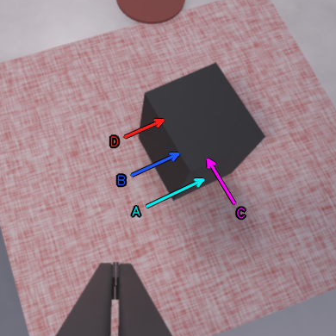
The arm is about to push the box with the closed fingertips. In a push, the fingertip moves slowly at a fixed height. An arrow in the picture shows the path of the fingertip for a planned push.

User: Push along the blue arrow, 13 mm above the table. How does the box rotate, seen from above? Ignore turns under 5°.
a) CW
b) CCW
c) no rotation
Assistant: c
